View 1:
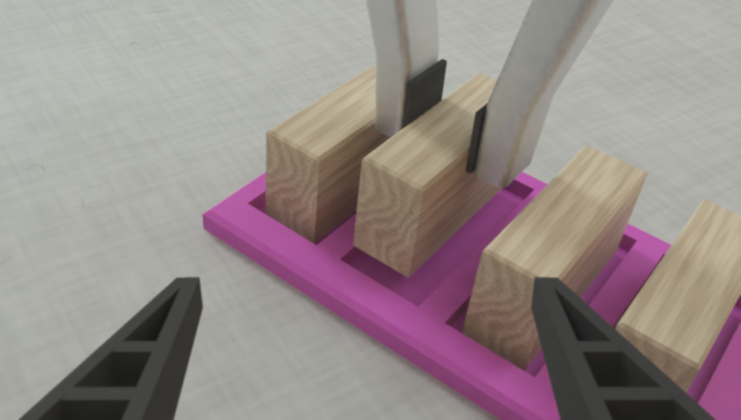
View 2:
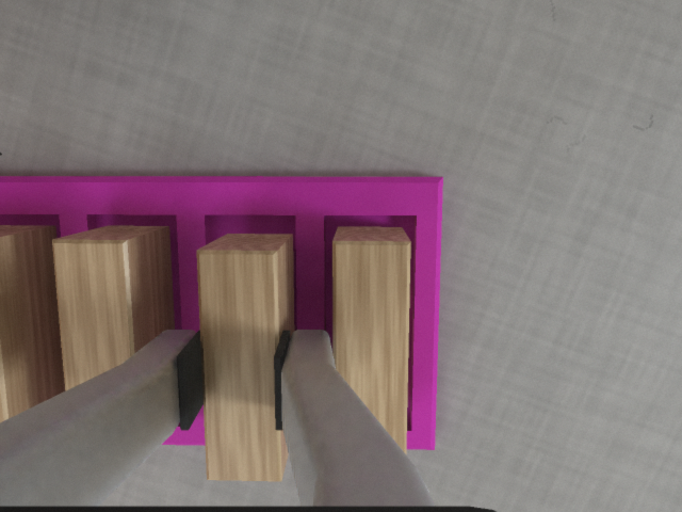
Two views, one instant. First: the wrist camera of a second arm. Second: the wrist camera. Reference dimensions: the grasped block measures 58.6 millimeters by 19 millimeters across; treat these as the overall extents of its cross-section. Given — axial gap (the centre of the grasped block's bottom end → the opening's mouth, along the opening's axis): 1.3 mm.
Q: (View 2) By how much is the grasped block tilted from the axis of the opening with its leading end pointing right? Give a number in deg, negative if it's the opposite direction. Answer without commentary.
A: 0

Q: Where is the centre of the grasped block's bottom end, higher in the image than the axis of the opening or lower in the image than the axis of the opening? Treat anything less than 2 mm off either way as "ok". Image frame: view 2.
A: ok

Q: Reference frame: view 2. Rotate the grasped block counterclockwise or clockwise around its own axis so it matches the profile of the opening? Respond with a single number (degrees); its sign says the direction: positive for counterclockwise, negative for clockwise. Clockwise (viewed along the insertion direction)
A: 0
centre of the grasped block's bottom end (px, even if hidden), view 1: (437, 211)
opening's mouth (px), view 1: (443, 222)
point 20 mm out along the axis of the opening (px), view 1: (454, 169)
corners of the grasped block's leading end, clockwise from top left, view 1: (357, 247), (462, 156), (508, 179), (407, 276)
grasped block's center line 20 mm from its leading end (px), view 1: (447, 158)
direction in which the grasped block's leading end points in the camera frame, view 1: [-0.09, 0.75, 0.65]
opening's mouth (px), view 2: (252, 325)
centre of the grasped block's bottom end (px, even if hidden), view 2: (263, 331)
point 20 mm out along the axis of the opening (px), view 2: (238, 347)
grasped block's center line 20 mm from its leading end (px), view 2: (249, 354)
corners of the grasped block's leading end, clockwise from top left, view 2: (231, 236), (290, 236), (293, 421), (237, 420)
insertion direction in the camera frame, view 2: [0.04, -0.17, 0.99]
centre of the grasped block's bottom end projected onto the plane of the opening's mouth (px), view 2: (263, 329)
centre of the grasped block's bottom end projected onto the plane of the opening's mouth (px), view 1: (436, 214)
